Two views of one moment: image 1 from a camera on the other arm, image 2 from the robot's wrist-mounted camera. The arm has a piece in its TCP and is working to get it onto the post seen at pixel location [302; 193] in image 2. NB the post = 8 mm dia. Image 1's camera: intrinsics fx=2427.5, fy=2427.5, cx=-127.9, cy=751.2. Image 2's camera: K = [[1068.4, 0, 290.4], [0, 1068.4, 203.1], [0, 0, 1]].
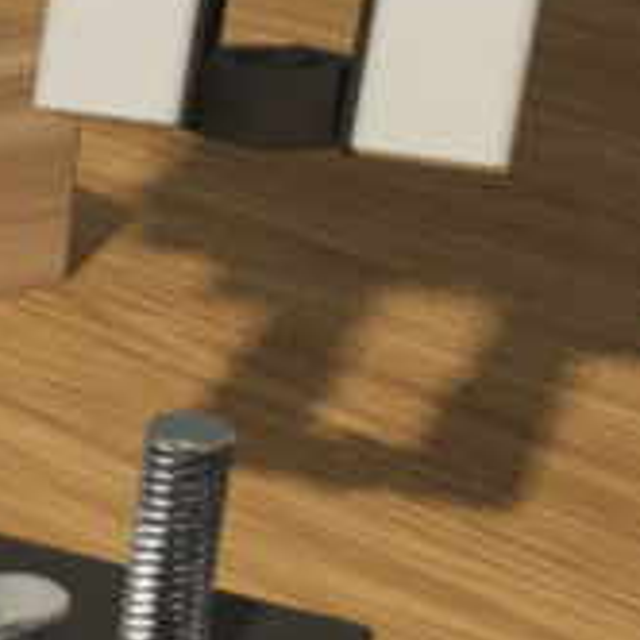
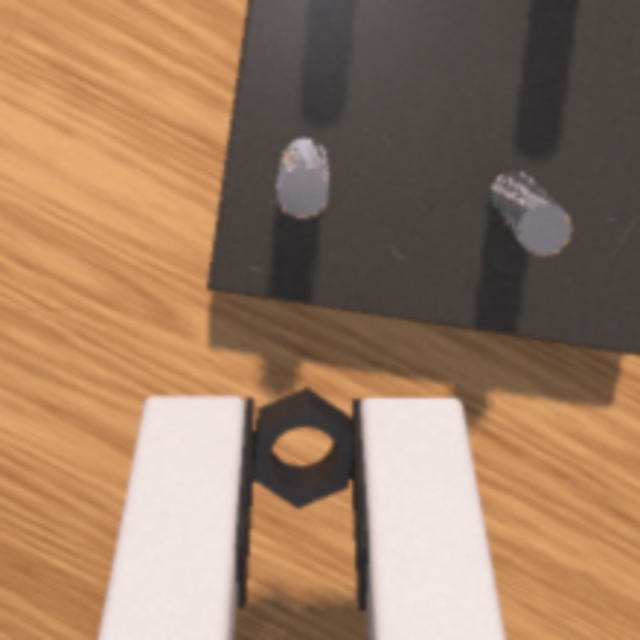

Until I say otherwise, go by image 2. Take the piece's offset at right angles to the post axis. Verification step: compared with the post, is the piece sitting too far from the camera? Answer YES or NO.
YES
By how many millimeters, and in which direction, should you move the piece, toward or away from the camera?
30 mm toward the camera
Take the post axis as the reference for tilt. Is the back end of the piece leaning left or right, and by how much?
Right, 3.7°
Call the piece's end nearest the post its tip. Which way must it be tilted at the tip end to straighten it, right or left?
right
